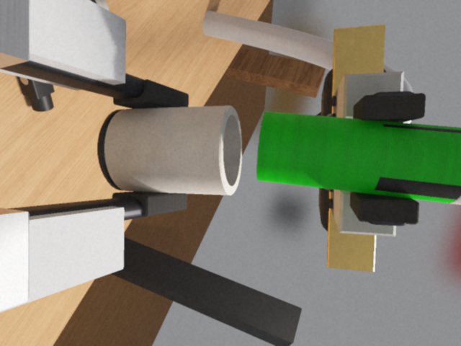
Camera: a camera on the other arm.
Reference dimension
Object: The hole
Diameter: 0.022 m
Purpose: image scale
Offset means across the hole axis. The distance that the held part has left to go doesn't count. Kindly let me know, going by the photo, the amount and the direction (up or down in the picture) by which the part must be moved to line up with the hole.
Down, 1.5 mm

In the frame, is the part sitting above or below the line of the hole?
Above

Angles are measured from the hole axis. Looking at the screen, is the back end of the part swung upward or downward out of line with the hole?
downward

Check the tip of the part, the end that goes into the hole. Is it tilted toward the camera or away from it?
Toward the camera

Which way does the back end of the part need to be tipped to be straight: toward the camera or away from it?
The back end needs to be tipped toward the camera.

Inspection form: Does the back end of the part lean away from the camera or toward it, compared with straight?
The back end leans 4.1° away from the camera.
